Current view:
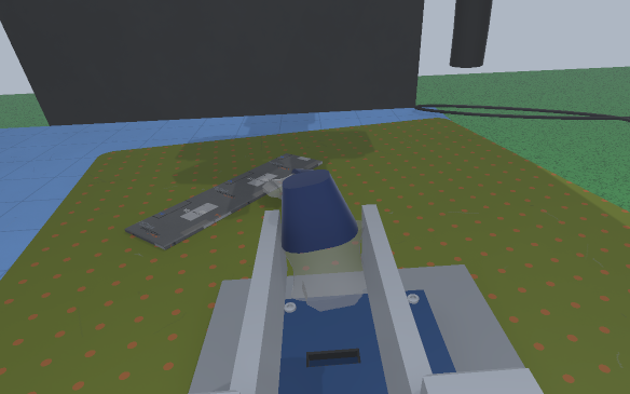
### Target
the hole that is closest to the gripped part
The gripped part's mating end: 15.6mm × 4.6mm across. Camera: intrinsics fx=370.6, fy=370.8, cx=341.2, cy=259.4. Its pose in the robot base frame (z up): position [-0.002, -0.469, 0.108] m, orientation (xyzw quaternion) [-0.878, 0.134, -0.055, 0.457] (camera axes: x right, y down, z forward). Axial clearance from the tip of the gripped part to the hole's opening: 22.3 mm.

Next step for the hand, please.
Tilt the gripped part's top 9° right and 3° closer to the camera, pivoting on its tip. Move the gripped part 0.0020 m left. Then slide it straight in.

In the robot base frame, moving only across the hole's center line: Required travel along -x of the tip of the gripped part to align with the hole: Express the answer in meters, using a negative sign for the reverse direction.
0.0020

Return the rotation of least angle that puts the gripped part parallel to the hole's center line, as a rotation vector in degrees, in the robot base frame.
[5, 8, 0]

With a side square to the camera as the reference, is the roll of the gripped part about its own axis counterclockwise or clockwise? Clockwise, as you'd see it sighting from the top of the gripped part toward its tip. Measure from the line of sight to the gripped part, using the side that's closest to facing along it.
clockwise

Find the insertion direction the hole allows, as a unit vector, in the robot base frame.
[0.00, 0.00, -1.00]

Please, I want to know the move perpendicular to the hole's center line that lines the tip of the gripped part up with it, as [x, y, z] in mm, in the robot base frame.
[-2.0, 0.5, 0.0]

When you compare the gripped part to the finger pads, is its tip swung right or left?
right

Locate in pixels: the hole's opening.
(333, 357)

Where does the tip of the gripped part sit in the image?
(337, 304)

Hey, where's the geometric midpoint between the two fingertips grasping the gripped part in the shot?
(322, 236)

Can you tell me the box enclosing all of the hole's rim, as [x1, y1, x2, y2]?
[308, 349, 358, 365]

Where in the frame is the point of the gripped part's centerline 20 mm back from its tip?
(322, 245)

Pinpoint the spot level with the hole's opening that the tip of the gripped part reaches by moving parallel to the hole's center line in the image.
(339, 357)

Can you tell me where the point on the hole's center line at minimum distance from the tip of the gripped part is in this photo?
(330, 305)
